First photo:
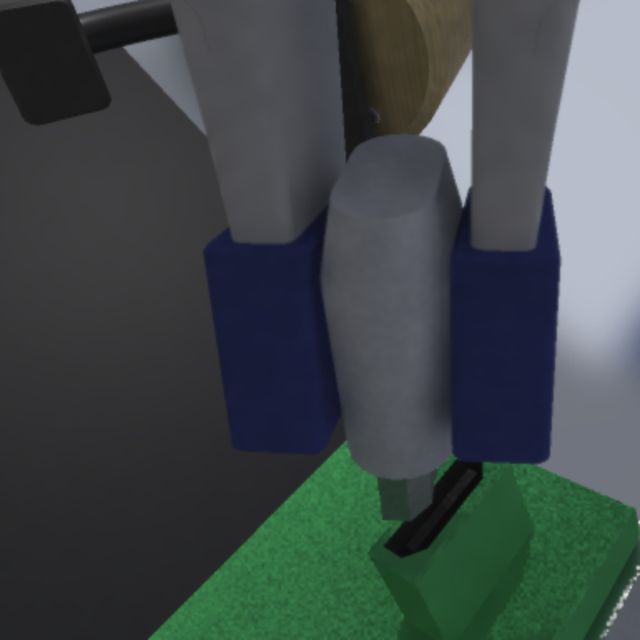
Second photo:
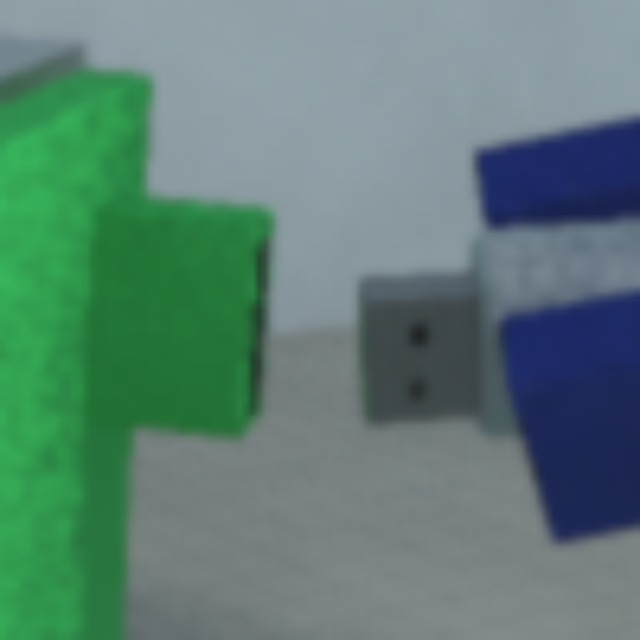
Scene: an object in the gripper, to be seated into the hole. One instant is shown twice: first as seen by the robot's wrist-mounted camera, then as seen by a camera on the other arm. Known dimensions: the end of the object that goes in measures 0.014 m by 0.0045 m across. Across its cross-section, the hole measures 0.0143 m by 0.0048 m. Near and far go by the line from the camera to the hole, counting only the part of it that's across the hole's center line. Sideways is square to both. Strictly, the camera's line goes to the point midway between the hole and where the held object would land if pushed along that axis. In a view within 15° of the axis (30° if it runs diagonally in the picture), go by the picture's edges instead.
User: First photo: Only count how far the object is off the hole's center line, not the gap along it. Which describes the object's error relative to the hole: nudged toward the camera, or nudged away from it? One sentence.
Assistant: It's nudged toward the camera.
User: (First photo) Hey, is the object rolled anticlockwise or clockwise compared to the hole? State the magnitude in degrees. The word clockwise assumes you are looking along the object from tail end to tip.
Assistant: Anticlockwise, 34 degrees
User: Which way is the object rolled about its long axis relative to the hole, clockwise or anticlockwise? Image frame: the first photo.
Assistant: Anticlockwise
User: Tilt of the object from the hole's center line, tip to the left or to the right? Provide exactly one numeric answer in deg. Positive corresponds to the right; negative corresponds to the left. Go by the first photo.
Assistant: -13
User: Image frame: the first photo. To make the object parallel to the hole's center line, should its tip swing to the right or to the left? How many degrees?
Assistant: Right, 13 degrees
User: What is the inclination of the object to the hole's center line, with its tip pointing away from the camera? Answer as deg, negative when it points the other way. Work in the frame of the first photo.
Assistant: +8
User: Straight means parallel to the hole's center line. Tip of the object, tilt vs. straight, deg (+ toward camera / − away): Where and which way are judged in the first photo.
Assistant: -8°
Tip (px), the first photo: (416, 463)
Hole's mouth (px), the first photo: (440, 503)
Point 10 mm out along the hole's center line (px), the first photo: (413, 442)
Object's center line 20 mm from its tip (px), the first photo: (403, 313)
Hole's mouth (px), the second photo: (259, 323)
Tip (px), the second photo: (360, 344)
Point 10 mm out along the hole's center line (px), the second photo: (386, 338)
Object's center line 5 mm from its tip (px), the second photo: (425, 340)
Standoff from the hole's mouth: 7.9 mm
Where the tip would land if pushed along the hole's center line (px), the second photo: (259, 333)
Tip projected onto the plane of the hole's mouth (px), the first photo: (438, 510)
